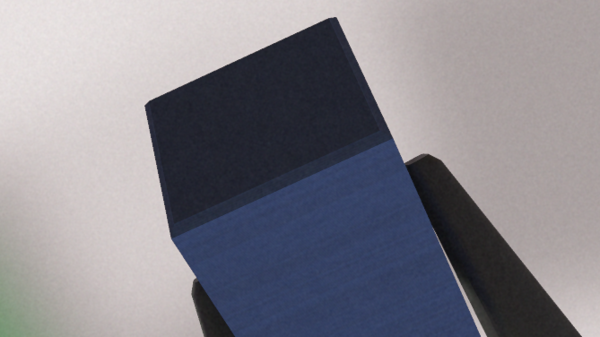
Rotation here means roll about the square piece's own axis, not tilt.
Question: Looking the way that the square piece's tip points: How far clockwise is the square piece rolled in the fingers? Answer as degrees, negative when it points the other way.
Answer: -13
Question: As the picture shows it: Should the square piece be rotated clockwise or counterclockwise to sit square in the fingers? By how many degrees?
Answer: 13° counterclockwise
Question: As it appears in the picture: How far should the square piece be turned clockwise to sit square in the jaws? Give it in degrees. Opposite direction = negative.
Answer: -13
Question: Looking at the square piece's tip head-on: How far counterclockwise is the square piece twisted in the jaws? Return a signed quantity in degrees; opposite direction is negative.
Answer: -13
